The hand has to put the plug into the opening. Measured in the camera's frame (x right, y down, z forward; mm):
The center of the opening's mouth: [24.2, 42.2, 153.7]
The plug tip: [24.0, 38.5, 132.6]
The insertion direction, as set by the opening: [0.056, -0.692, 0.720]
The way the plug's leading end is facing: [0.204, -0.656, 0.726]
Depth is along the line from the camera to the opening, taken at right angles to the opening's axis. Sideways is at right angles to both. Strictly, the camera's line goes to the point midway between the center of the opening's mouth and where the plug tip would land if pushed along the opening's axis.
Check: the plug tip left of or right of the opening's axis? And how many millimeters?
Right, 3.2 mm

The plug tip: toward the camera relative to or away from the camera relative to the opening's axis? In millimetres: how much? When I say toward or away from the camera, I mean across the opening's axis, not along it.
Toward, 17.1 mm

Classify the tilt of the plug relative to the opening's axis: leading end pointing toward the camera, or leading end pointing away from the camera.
Away

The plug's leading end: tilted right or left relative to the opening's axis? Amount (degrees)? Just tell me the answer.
Right, 8°
